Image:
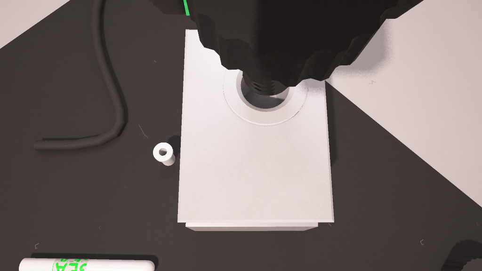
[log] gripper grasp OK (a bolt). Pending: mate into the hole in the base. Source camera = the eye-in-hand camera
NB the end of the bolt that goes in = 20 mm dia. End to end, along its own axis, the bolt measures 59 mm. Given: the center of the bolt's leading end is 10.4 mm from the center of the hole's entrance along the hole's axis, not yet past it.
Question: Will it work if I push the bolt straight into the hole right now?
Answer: Yes. It's lined up and straight, so guide it straight in.
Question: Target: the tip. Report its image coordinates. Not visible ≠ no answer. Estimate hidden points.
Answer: (267, 72)
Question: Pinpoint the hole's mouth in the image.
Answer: (265, 83)
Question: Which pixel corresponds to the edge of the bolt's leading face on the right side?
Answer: (290, 77)
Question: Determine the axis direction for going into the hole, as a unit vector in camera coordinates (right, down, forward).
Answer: [-0.01, 0.24, 0.97]
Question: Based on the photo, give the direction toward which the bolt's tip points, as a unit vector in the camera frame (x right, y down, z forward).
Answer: [-0.01, 0.24, 0.97]
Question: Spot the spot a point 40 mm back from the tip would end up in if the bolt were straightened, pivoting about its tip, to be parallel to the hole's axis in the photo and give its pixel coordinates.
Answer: (280, 10)
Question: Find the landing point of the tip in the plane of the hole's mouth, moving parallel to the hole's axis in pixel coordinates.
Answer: (265, 83)
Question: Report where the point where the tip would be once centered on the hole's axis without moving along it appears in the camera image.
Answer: (267, 73)
